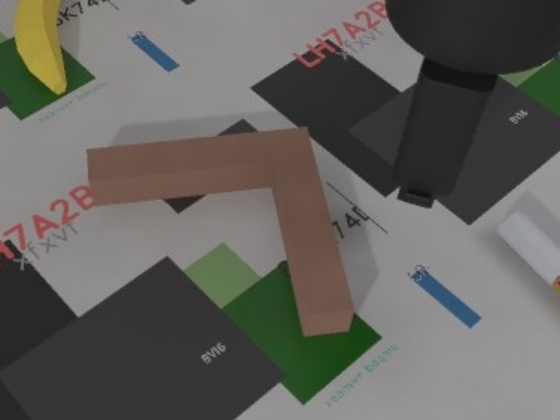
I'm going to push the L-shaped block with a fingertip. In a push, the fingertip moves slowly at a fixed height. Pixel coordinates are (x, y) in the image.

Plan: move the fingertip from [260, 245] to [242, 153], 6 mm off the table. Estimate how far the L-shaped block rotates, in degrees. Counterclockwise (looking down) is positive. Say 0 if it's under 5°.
0
